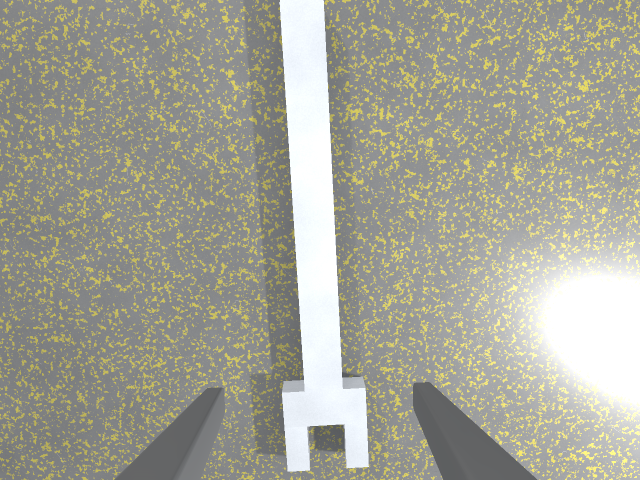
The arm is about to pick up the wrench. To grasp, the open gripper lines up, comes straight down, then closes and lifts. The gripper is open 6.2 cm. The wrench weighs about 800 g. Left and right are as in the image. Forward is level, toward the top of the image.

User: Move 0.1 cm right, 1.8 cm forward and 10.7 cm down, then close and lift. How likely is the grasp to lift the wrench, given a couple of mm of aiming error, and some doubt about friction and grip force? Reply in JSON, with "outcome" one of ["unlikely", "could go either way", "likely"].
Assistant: {"outcome": "likely"}

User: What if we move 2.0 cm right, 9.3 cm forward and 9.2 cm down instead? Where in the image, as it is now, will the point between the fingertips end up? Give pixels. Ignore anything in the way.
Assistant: (353, 141)

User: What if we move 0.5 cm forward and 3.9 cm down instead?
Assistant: (318, 336)

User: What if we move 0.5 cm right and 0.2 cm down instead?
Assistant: (332, 394)

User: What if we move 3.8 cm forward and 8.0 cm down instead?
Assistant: (317, 246)

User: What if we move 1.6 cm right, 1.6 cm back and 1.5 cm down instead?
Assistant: (361, 413)

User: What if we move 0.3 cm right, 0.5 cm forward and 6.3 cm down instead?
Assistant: (324, 316)

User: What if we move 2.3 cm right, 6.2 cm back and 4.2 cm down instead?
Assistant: (368, 470)

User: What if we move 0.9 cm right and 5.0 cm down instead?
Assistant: (337, 336)
